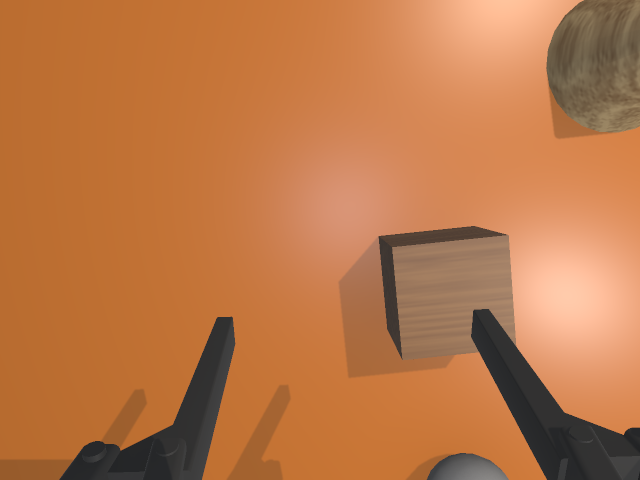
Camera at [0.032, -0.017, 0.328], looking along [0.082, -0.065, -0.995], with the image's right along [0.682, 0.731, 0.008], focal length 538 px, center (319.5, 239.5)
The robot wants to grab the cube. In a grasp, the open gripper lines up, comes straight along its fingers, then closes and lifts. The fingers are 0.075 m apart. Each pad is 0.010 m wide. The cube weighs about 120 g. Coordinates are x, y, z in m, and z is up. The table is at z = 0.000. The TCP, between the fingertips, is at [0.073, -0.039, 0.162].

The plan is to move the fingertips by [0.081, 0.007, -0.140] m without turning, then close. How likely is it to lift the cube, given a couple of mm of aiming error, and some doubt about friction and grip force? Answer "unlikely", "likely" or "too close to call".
unlikely
